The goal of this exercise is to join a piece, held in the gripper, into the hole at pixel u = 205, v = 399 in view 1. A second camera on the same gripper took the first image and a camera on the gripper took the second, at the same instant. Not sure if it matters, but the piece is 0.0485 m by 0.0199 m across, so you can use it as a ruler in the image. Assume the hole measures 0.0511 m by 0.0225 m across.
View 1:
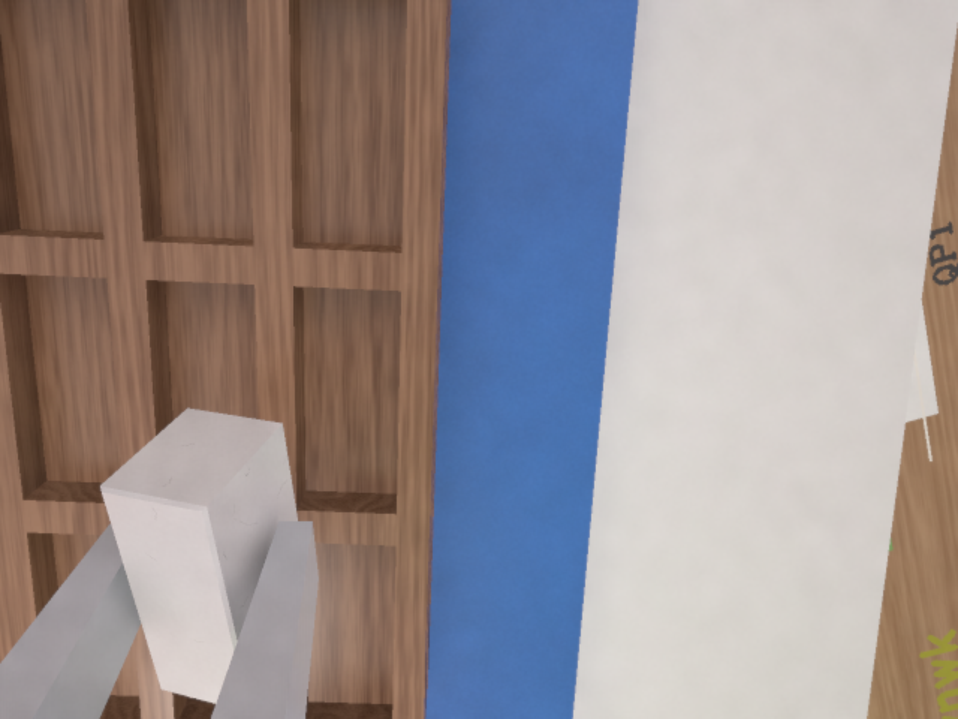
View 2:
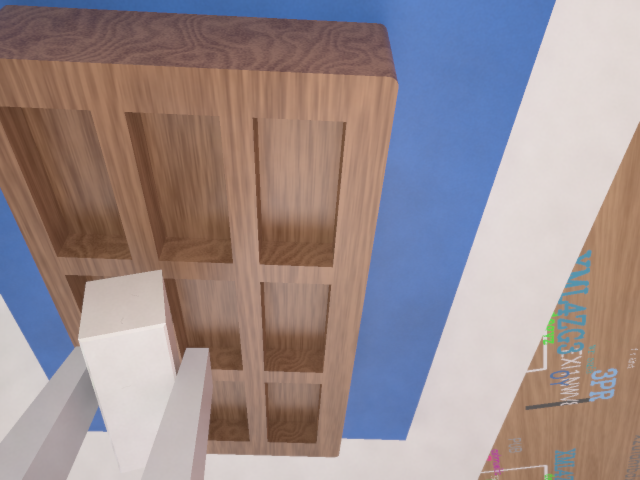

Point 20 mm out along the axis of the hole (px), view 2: (197, 379)
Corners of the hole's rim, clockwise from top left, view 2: (162, 278), (234, 280), (243, 370), (183, 368)
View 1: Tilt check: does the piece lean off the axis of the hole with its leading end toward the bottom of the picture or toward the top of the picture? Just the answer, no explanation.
Up
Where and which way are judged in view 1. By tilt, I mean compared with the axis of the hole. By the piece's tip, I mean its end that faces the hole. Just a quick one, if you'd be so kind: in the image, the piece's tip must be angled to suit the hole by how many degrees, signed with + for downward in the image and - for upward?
+13.1°
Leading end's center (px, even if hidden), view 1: (255, 515)
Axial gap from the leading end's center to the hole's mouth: 19 mm
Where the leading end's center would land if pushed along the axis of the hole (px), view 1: (277, 477)
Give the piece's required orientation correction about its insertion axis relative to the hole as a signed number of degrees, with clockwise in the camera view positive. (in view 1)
1.6°
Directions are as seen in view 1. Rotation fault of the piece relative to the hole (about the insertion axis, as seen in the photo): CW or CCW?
CCW
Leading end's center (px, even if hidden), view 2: (140, 341)
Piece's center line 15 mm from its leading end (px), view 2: (141, 376)
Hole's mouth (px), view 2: (206, 328)
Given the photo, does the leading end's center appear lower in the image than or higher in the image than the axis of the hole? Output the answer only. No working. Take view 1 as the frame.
Lower
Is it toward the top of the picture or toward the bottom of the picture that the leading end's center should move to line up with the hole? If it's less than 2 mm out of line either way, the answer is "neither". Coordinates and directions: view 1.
Up
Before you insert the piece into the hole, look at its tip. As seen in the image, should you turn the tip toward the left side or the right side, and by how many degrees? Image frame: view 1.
The left side, 16.9 degrees
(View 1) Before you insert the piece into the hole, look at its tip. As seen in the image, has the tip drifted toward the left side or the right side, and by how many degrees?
The right side, 16.9 degrees
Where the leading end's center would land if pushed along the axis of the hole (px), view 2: (154, 294)
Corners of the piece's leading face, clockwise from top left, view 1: (193, 409), (281, 423), (311, 610), (233, 593)
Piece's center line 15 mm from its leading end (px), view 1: (213, 567)
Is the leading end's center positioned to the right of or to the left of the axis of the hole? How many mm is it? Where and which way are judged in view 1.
14 mm right
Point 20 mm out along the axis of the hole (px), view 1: (172, 431)
